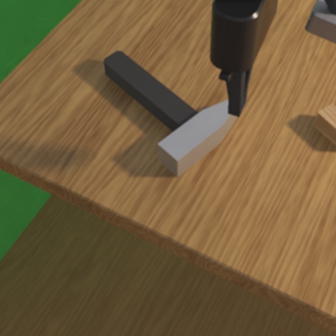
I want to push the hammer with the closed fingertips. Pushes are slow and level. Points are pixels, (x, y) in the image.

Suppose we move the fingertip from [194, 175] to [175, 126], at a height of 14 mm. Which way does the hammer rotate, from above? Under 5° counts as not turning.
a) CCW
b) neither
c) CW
c
